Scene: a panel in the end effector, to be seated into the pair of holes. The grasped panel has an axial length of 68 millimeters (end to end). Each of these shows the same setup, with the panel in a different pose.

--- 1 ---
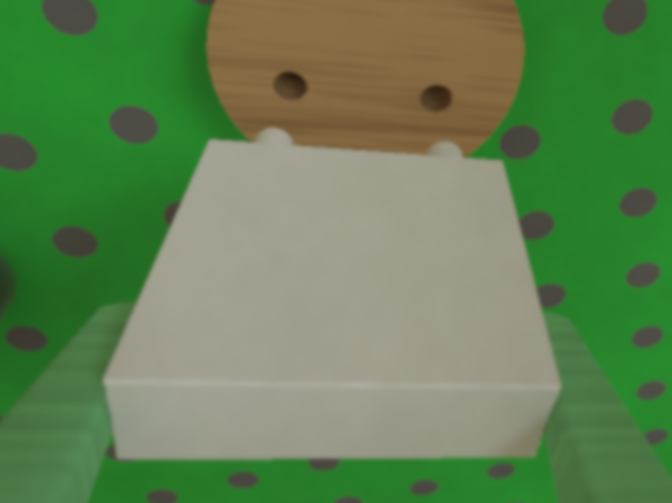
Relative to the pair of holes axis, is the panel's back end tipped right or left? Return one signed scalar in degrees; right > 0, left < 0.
0
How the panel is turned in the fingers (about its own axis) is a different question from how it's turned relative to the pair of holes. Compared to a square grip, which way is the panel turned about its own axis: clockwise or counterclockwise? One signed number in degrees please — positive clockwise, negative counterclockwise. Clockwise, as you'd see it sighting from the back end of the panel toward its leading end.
0
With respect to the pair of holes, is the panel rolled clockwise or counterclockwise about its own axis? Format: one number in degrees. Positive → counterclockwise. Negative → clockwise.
0
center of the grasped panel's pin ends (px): [360, 148]
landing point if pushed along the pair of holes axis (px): [364, 93]

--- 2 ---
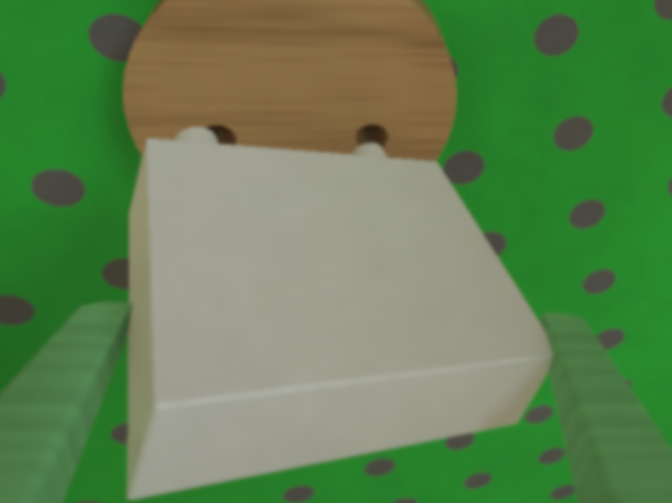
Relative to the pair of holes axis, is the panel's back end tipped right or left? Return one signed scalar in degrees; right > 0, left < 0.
13
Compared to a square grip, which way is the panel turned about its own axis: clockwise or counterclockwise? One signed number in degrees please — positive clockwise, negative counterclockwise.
14
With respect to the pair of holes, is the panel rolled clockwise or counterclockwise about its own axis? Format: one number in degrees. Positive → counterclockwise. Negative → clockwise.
-16
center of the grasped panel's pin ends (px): [286, 150]
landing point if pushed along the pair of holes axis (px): [290, 102]

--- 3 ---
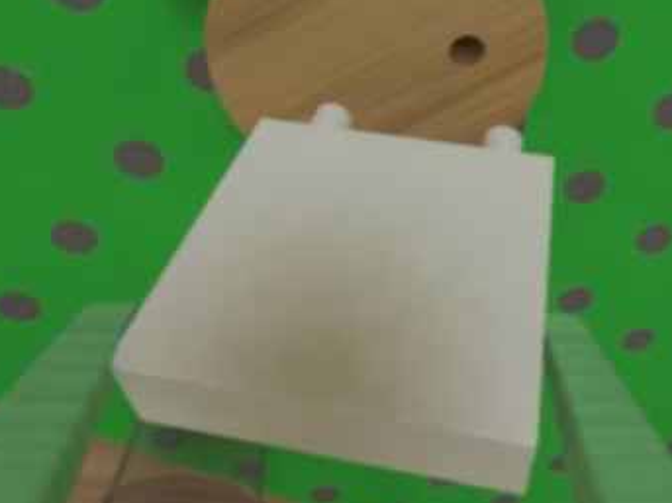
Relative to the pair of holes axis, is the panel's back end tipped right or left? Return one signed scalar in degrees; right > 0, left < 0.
-15
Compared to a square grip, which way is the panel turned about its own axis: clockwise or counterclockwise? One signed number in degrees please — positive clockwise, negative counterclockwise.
-9
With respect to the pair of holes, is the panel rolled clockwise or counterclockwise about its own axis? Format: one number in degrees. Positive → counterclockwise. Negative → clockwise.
-29
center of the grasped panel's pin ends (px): [417, 127]
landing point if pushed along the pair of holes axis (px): [414, 89]

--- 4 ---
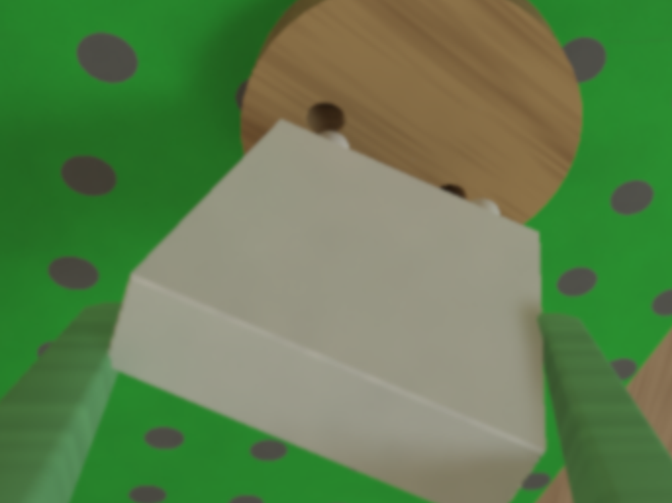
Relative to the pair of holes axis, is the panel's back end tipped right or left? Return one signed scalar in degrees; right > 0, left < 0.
-12
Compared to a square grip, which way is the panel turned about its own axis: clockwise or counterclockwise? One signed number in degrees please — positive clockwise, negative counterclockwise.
15
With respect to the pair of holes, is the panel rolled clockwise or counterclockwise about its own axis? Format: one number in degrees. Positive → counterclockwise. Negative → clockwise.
19
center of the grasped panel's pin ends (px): [407, 179]
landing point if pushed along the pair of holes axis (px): [406, 164]

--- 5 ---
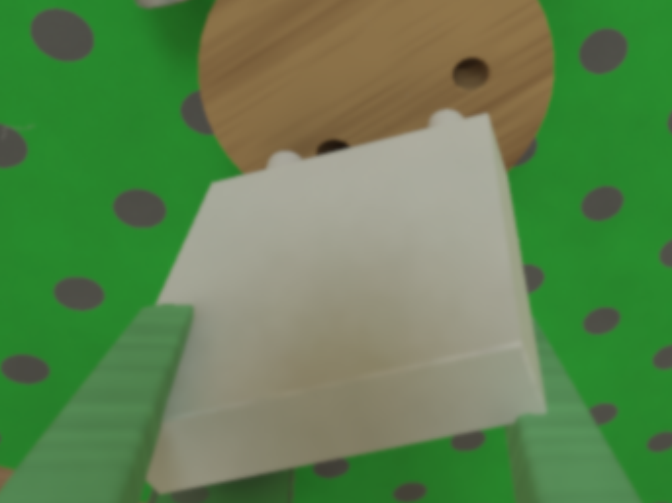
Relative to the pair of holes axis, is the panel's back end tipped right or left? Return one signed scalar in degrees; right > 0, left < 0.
-5
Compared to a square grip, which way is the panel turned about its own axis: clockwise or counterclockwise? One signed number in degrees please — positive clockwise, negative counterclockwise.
-25
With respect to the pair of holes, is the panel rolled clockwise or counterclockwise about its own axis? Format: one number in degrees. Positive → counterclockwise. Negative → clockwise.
-15
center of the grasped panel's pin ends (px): [366, 144]
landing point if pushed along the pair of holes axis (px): [366, 130]

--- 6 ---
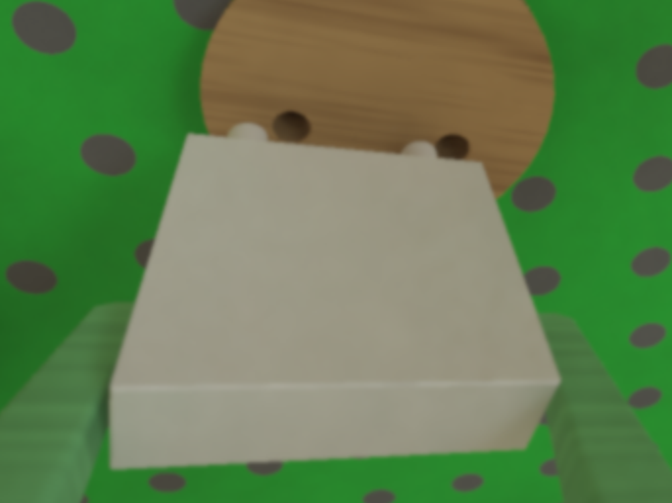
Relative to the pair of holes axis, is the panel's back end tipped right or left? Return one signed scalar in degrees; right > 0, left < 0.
5
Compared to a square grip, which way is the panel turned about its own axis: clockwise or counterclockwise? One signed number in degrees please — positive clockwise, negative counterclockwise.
6
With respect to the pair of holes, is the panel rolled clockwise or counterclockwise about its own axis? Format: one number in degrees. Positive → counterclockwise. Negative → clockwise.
-2
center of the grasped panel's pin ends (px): [336, 146]
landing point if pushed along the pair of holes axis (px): [337, 133]

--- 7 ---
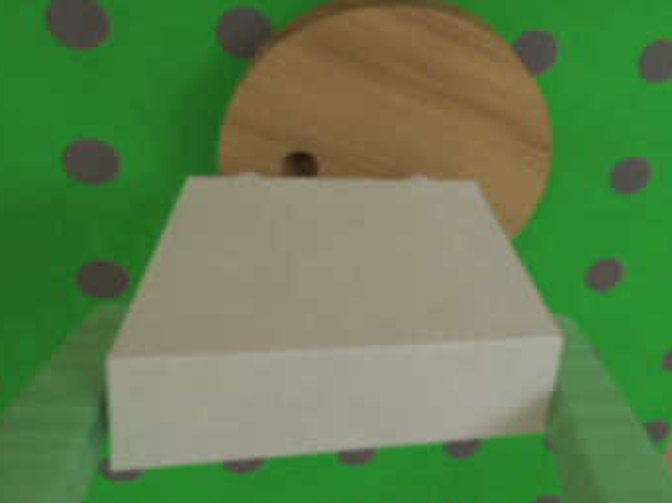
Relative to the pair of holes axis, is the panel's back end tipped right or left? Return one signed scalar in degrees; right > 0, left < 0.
3
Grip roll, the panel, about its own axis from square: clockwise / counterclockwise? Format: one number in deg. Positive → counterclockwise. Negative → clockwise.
1
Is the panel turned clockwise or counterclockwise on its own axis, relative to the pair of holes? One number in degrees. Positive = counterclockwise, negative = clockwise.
20
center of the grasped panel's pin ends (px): [334, 189]
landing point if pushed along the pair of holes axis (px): [335, 177]
